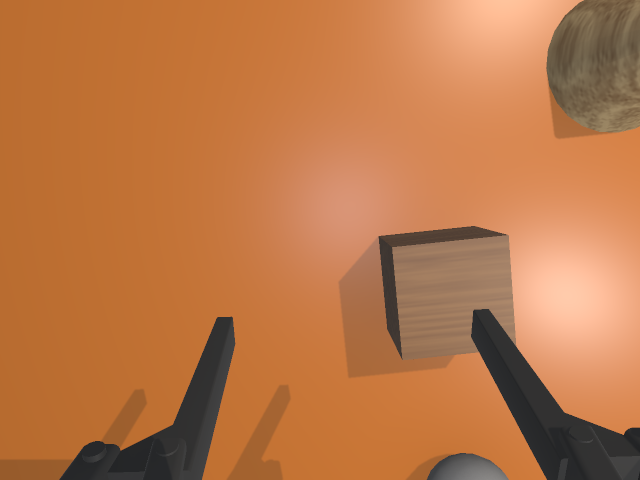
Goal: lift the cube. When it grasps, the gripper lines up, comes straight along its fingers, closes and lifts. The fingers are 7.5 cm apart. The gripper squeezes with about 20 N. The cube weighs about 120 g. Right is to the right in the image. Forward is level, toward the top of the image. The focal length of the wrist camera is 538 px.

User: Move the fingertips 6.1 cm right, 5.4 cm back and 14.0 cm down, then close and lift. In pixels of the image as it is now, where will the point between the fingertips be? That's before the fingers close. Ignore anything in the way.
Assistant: (439, 353)

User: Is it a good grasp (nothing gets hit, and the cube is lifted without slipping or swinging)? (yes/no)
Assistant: no

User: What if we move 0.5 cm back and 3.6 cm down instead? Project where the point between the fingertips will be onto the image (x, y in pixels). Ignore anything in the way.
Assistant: (346, 316)

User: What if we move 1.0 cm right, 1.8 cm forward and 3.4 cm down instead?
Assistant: (372, 255)

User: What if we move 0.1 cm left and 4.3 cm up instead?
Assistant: (360, 376)

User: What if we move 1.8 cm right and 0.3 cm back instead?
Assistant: (409, 335)

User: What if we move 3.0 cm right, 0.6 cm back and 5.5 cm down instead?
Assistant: (415, 306)

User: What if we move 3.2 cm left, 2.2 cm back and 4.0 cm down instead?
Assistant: (264, 355)

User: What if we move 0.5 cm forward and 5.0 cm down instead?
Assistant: (344, 282)
